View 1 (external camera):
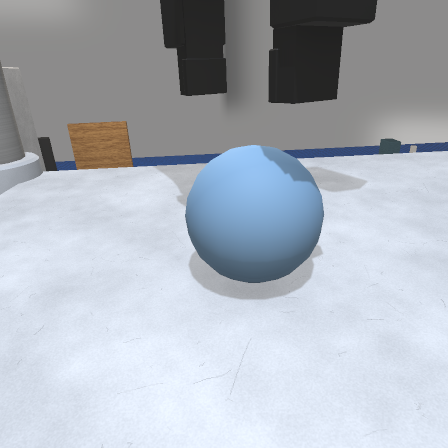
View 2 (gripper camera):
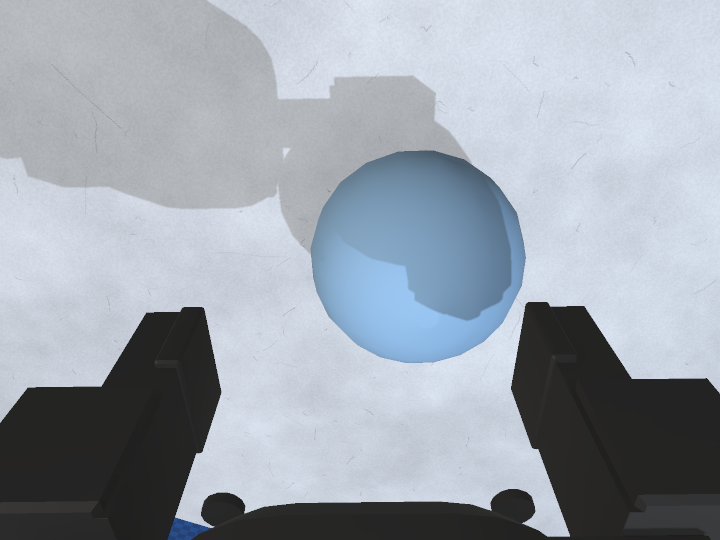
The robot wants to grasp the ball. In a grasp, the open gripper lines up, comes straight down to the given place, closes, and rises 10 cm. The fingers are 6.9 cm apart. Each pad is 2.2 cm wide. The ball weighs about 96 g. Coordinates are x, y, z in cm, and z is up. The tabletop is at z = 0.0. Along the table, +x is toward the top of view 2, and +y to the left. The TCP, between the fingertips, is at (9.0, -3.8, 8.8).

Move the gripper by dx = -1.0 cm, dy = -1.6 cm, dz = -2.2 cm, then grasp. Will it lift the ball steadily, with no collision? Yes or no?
No

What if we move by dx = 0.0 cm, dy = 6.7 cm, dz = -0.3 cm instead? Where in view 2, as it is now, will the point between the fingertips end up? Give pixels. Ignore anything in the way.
(74, 341)

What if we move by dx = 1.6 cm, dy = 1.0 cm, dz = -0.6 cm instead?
(320, 277)
